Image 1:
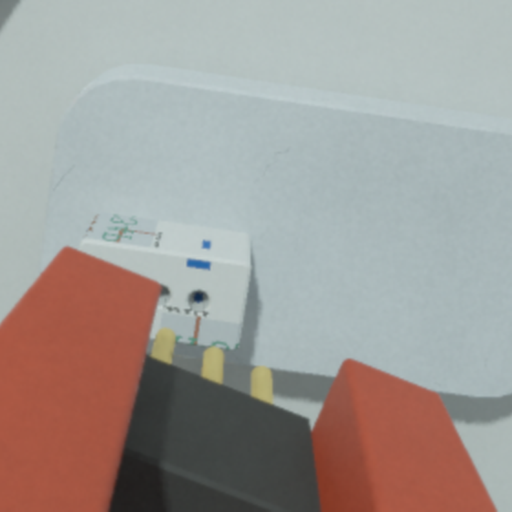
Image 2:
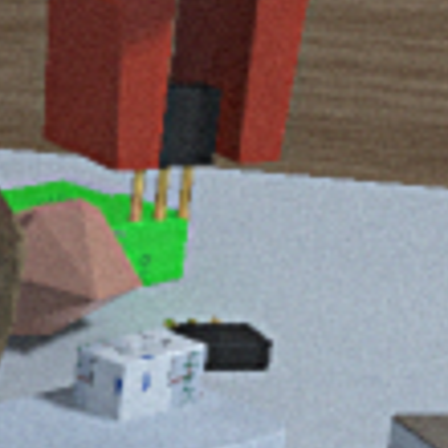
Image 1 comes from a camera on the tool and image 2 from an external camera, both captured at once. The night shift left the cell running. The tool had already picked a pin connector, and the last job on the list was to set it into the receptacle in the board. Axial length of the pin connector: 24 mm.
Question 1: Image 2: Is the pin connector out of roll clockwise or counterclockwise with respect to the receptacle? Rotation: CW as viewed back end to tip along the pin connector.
Clockwise

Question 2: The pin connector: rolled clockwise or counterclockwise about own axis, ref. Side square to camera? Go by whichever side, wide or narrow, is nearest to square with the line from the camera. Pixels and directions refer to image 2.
Counterclockwise

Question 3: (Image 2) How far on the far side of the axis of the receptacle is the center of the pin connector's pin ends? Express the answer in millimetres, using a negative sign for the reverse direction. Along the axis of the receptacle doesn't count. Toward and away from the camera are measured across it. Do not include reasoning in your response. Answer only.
-9.8
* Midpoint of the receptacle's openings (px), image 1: (159, 296)
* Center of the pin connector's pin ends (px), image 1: (213, 356)
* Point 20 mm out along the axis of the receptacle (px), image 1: (140, 377)
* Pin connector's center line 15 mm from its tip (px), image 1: (206, 449)
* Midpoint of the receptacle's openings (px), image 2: (142, 345)
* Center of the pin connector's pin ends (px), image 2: (158, 219)
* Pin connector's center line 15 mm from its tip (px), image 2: (167, 135)
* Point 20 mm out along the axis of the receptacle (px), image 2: (153, 239)
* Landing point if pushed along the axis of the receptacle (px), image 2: (143, 362)
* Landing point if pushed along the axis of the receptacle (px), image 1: (221, 254)

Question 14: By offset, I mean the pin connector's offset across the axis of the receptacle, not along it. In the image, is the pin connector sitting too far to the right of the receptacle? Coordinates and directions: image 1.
Yes

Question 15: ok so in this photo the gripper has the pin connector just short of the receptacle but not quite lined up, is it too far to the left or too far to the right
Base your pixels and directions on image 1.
too far to the right

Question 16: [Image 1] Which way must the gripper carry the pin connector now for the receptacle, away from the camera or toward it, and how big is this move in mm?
Away from the camera, 6.9 mm.
